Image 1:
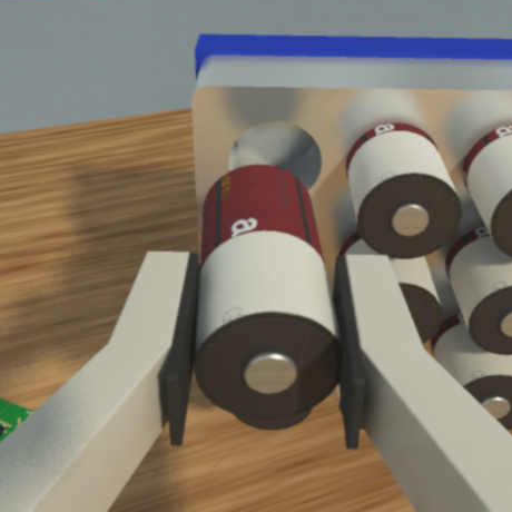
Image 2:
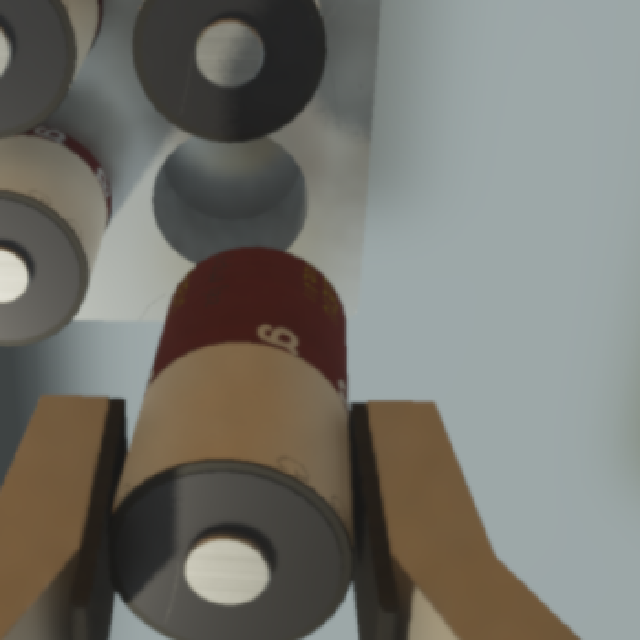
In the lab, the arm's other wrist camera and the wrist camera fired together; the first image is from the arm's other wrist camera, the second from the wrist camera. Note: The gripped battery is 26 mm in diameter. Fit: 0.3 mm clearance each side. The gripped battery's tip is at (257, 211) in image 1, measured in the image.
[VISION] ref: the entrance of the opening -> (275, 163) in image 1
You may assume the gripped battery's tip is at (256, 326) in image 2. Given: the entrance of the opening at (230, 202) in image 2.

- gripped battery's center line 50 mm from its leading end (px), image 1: (270, 370)
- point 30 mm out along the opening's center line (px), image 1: (275, 222)
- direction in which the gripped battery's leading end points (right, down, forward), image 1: [-0.06, -0.50, 0.86]
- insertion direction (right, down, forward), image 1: [0.01, -0.50, 0.87]
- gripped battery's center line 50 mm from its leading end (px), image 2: (227, 564)
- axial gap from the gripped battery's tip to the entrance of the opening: 33.2 mm
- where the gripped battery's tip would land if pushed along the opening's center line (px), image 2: (255, 231)
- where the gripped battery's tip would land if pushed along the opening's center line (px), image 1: (260, 146)
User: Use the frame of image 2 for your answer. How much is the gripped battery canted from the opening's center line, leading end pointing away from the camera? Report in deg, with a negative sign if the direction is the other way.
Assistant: +0.2
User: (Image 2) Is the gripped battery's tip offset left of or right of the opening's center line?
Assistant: right
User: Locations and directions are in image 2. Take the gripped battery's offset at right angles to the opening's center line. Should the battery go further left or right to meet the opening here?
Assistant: left
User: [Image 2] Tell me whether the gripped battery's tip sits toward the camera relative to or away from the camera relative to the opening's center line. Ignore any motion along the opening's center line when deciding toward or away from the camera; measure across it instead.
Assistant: away
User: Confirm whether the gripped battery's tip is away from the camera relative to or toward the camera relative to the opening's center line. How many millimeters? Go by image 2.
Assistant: away, 5.3 mm
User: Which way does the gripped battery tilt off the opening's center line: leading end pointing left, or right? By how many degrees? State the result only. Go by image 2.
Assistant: right, 3.7 degrees
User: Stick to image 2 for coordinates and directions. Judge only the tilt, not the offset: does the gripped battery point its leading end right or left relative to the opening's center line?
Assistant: right
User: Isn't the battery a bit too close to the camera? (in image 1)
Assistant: Yes
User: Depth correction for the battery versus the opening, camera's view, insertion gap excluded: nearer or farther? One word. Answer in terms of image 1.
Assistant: farther
